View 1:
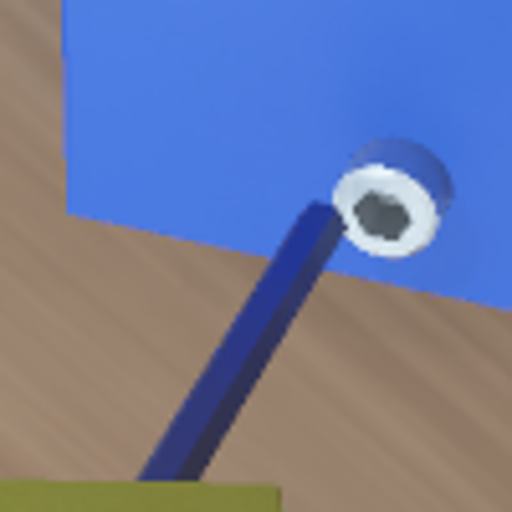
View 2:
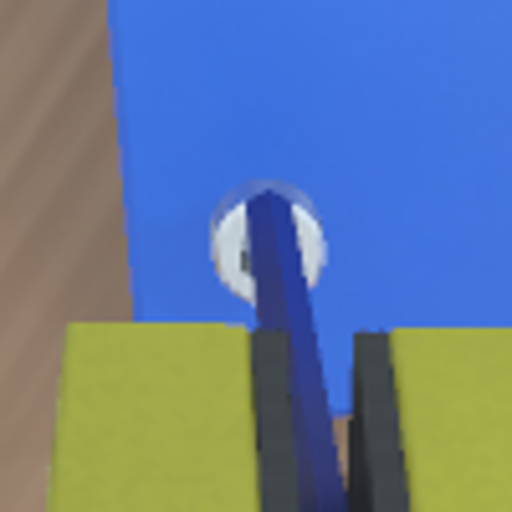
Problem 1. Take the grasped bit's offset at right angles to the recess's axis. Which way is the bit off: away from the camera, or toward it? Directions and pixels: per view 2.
toward
